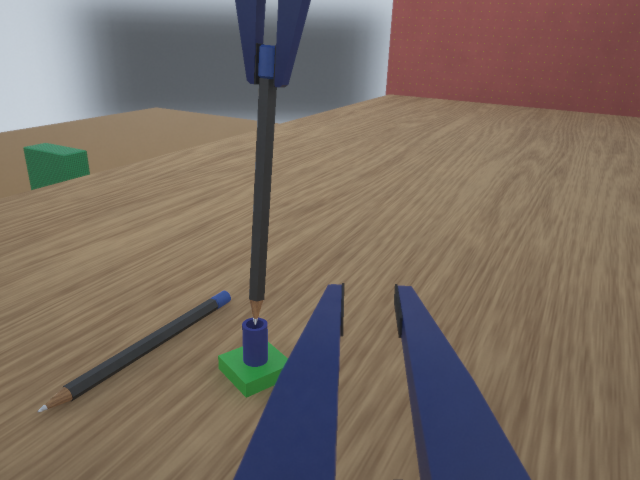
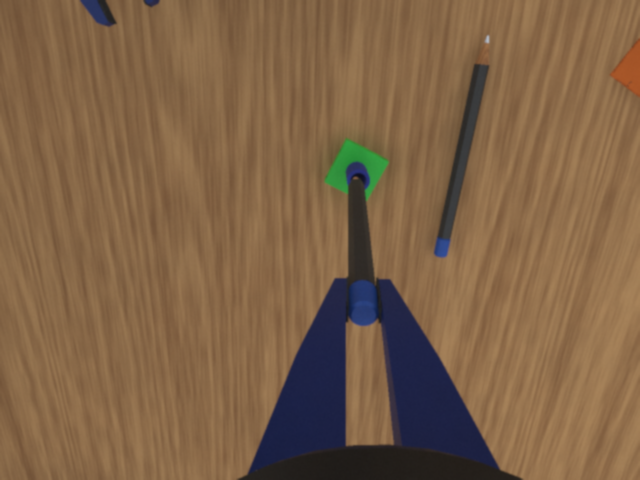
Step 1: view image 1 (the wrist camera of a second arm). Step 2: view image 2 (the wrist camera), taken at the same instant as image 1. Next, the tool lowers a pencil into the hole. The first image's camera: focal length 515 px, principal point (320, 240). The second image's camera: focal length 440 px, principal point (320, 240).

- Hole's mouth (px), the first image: (254, 324)
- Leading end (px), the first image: (255, 324)
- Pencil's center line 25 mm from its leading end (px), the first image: (257, 282)
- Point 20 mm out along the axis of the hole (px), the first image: (254, 292)
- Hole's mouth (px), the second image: (358, 180)
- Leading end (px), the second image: (355, 177)
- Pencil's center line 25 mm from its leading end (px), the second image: (356, 190)
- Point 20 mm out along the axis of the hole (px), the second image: (360, 189)
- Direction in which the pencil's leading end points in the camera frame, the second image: [0.06, -0.42, 0.90]
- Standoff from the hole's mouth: 2 mm
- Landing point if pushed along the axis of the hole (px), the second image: (355, 176)
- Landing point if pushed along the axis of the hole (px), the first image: (255, 327)
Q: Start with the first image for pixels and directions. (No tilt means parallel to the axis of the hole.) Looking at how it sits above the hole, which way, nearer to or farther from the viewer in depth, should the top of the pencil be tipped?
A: Toward the viewer
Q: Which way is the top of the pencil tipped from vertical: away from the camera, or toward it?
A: away
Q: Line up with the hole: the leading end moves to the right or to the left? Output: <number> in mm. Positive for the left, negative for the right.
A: 0
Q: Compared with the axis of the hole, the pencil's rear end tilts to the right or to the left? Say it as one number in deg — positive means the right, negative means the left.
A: 4
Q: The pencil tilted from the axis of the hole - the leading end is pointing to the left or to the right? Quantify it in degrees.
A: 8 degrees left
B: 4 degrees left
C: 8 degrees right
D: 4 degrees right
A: B
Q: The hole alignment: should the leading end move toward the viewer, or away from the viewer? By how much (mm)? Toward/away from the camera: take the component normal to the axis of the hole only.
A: 3 mm away
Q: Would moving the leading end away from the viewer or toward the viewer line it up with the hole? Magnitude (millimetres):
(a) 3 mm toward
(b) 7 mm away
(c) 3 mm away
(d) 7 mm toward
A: c
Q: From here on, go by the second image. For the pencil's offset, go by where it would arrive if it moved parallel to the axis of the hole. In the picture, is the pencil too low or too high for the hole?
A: It's too high in the picture.
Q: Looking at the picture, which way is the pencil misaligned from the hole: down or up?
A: Up
